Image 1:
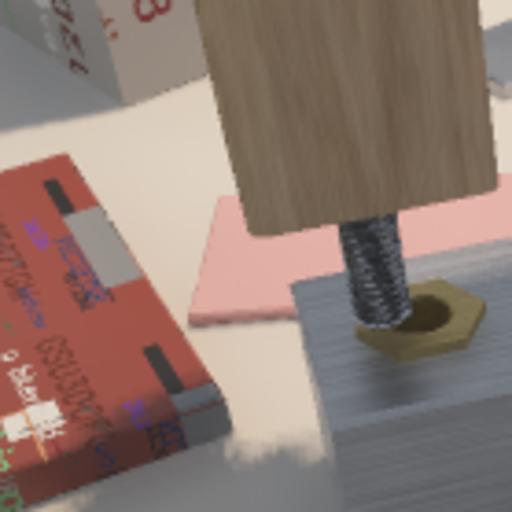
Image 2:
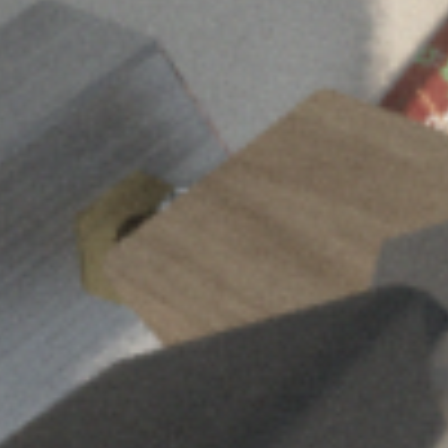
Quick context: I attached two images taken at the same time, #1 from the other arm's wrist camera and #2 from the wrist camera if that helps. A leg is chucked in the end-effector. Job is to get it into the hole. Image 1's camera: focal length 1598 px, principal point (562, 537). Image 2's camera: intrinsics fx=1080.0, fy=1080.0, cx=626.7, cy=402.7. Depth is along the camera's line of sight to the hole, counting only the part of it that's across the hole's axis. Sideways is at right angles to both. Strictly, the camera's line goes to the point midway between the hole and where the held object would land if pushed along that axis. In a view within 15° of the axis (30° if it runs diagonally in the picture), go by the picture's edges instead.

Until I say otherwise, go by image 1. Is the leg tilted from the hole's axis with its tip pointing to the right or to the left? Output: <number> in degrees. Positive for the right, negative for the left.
0
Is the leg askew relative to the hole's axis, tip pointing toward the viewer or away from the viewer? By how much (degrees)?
0 degrees
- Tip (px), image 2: (186, 218)
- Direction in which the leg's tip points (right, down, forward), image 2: [-0.73, -0.37, 0.57]
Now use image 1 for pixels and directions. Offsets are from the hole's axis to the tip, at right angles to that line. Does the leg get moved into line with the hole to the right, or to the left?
right
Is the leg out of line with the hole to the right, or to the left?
left
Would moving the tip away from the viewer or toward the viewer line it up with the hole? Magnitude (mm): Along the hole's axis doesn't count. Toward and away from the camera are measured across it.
Away, 1.7 mm
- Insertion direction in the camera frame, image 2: [-0.73, -0.37, 0.57]
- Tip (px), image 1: (383, 313)
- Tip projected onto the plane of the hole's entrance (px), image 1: (385, 326)
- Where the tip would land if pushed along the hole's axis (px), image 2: (178, 214)
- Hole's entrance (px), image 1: (420, 314)
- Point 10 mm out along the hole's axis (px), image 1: (410, 249)
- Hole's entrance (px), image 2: (150, 247)
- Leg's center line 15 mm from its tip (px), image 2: (252, 254)
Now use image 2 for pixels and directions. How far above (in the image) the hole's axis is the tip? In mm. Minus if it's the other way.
5.1
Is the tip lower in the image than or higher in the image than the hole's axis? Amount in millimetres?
Higher, 5.1 mm
